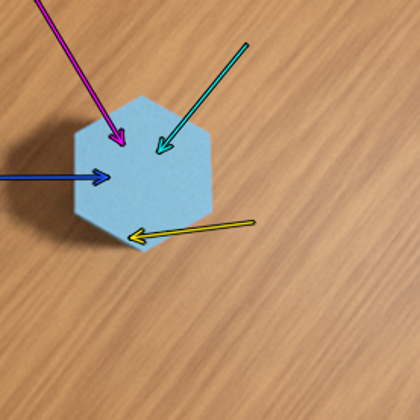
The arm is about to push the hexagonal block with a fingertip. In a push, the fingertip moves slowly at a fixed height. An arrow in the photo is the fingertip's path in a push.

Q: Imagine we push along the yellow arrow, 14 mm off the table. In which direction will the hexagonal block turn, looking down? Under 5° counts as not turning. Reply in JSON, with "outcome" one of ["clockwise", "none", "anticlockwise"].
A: {"outcome": "clockwise"}
